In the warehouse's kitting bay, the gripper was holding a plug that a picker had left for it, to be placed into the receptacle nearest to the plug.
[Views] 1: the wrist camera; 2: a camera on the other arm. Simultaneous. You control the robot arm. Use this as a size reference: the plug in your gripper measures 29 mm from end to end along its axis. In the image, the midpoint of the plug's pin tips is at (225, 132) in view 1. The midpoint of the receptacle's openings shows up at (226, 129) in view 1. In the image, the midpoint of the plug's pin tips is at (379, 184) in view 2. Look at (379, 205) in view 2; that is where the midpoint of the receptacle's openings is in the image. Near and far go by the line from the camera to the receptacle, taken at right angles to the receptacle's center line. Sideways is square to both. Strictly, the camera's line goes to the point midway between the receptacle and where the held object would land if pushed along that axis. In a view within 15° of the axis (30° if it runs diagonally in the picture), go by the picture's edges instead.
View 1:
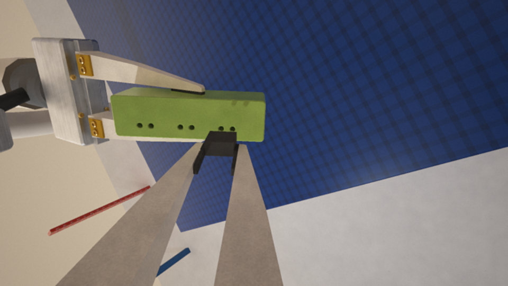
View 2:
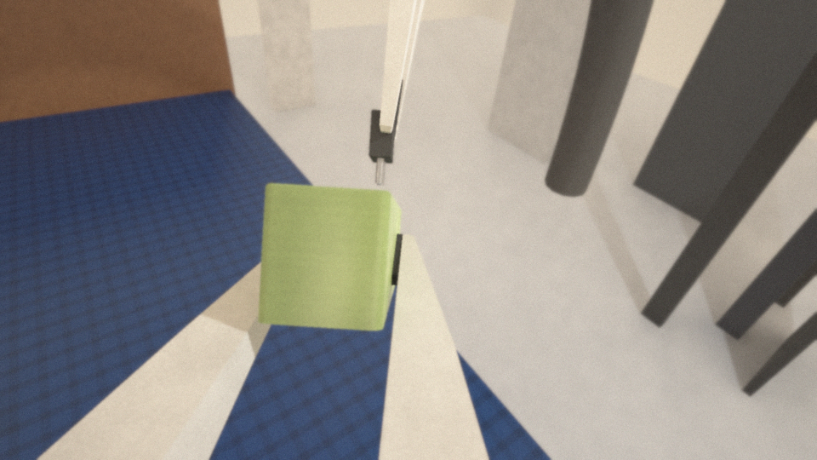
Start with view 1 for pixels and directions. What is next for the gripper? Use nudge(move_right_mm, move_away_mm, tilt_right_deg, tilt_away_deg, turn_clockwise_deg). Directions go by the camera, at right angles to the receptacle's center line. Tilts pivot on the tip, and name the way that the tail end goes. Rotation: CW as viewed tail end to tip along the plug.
nudge(0.1, 0.3, 0, 0, 0)
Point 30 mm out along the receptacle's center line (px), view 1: (221, 144)
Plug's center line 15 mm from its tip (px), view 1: (222, 140)
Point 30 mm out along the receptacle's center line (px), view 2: (383, 133)
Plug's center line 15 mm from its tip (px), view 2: (381, 148)
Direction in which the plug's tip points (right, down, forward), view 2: [-0.06, 1.00, 0.01]
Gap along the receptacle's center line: 0.0088 m
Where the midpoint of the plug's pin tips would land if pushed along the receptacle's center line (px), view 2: (378, 205)
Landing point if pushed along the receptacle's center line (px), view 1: (226, 128)
